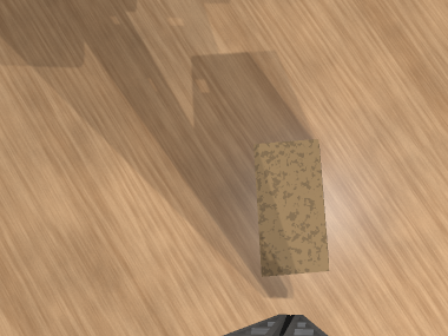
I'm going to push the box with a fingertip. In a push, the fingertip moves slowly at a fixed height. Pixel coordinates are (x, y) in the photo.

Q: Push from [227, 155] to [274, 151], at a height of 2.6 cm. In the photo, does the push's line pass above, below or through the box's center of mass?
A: Above it

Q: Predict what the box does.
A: It slides, and turns clockwise by about 20° (seen from above).
